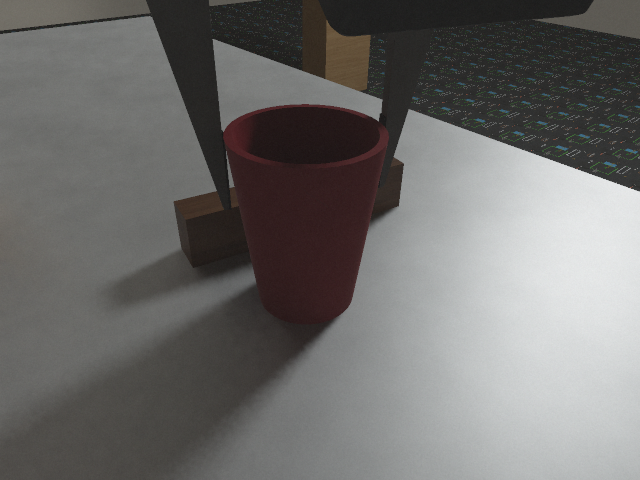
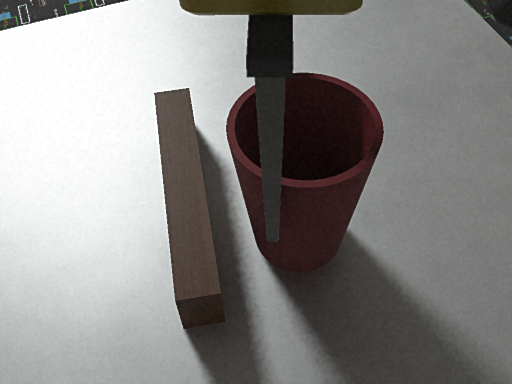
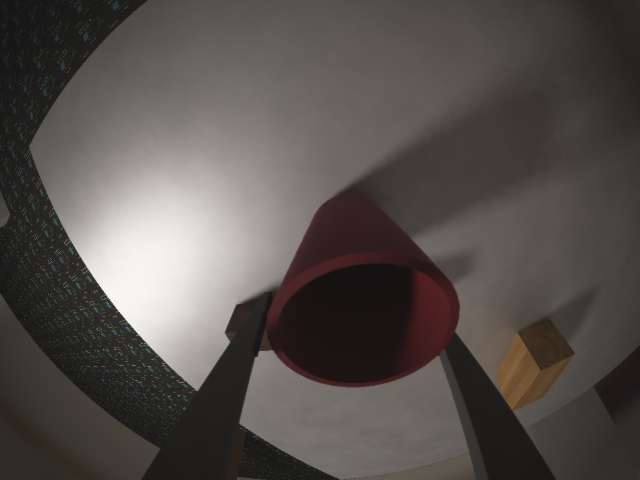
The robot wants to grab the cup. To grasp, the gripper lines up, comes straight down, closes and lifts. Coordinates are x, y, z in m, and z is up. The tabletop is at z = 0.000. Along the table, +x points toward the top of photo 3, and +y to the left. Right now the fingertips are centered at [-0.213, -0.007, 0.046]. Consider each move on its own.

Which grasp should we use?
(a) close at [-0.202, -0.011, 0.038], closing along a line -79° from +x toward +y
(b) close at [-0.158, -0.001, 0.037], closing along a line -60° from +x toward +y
(a)

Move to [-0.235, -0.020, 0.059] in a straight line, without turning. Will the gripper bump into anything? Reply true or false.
false

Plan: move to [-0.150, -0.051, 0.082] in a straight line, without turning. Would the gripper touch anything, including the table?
Yes.

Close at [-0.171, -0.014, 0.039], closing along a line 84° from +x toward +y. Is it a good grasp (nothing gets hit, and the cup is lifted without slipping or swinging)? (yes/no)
no

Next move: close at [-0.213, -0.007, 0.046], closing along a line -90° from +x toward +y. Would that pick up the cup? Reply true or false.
true

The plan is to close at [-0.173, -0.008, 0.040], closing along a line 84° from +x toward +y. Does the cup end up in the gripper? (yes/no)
no

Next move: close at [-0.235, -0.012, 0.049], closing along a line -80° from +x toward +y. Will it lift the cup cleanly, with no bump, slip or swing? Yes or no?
No

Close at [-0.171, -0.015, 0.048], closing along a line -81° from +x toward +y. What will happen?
A finger catches its edge, and pushes it aside.

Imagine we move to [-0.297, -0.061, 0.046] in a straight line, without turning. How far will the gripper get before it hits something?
All the way

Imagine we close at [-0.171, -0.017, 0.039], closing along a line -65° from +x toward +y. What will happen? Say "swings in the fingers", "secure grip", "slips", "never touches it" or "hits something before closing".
hits something before closing
